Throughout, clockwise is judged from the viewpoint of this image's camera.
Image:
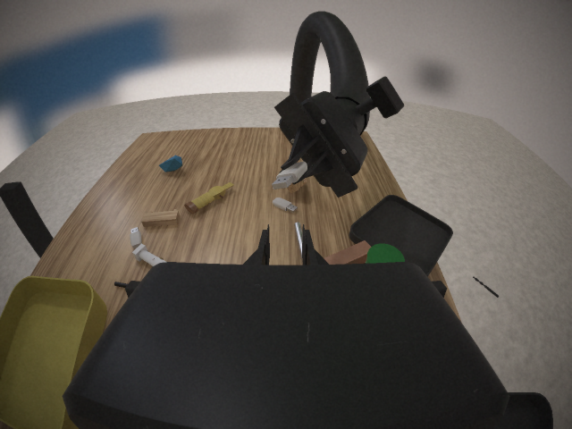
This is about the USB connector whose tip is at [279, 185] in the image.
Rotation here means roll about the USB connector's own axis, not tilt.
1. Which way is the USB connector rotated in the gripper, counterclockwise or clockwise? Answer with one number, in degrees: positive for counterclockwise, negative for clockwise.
-18.2
